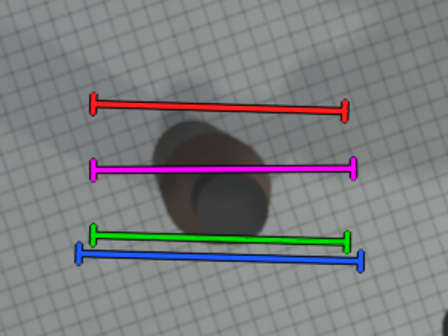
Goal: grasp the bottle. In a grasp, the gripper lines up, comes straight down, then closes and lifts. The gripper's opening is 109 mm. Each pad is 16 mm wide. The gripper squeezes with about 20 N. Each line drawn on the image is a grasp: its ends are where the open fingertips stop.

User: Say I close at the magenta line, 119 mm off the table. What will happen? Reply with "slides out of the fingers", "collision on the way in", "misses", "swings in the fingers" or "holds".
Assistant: holds
